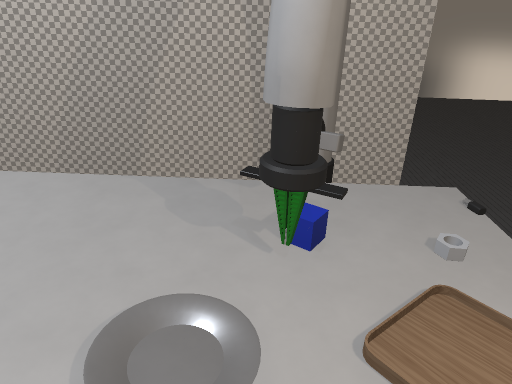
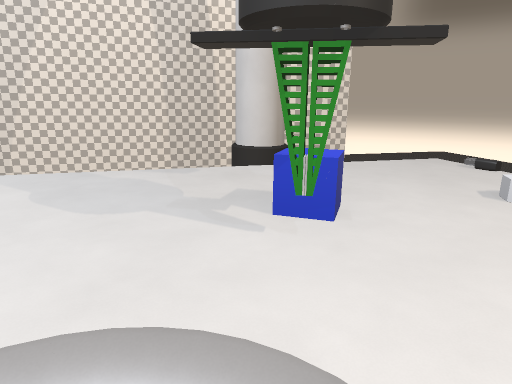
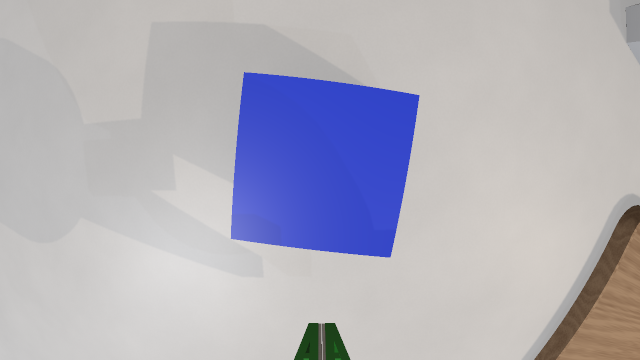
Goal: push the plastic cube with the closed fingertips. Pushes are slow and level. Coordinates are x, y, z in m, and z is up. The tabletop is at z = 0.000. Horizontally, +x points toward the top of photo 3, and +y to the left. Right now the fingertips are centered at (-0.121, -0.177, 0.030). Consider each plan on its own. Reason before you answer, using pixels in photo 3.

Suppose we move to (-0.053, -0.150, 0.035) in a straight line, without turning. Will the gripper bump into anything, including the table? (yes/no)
Path of the gripper's tip: (321, 333) to (232, 159)
Height above the table: 0.030 m to 0.035 m
After 0.042 m, a finger hits the plastic cube at (293, 247).
Answer: yes

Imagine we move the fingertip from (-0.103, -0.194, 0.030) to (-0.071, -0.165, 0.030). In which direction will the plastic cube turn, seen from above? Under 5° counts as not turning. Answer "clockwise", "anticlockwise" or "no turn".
Center of mass: (321, 156)
Path: (368, 295) to (283, 210)
Looking along the push, its line passes 0.020 m left of the center of mass.
Pushing on the left turns it clockwise.
Answer: clockwise

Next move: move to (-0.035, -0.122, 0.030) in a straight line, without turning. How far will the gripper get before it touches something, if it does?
Path of the gripper's tip: (321, 333) to (154, 105)
Height above the table: 0.030 m to 0.030 m
After 0.048 m, a finger hits the plastic cube at (258, 241).
Answer: About 0.048 m
